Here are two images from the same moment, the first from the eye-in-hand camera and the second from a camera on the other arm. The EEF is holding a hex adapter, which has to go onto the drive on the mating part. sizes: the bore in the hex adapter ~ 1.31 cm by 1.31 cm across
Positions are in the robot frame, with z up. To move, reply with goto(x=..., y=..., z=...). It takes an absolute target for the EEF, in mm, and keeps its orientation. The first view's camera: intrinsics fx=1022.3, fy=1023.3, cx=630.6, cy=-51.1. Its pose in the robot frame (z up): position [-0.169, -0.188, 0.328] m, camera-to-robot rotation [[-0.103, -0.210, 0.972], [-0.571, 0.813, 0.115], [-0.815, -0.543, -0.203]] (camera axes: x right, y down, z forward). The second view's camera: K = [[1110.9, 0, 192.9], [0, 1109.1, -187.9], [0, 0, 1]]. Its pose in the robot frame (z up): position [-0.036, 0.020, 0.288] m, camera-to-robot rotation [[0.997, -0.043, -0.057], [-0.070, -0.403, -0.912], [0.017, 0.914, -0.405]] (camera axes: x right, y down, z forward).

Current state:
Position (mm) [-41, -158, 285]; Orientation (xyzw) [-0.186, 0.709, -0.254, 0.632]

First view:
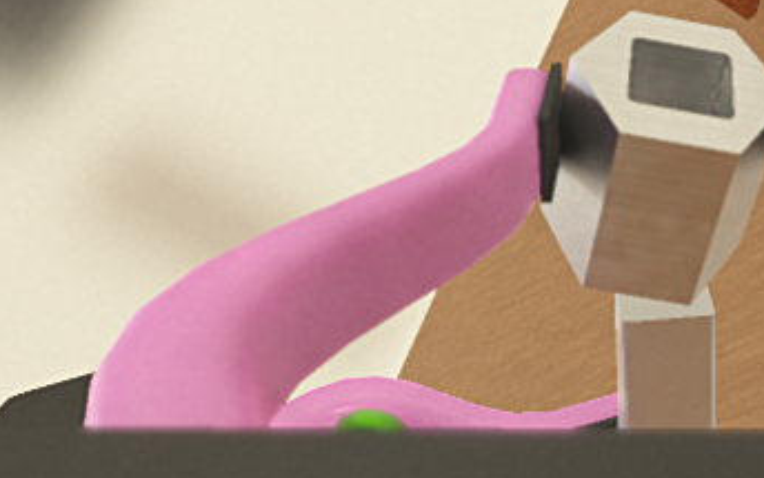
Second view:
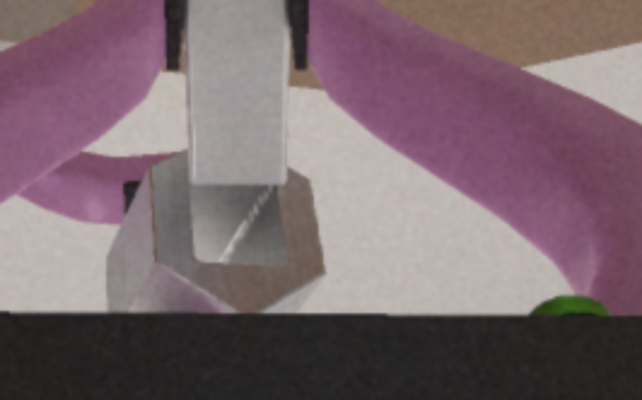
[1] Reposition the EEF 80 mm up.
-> goto(x=-41, y=-158, z=365)
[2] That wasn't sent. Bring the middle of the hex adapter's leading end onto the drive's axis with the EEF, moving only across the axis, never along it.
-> goto(x=-41, y=-160, z=283)
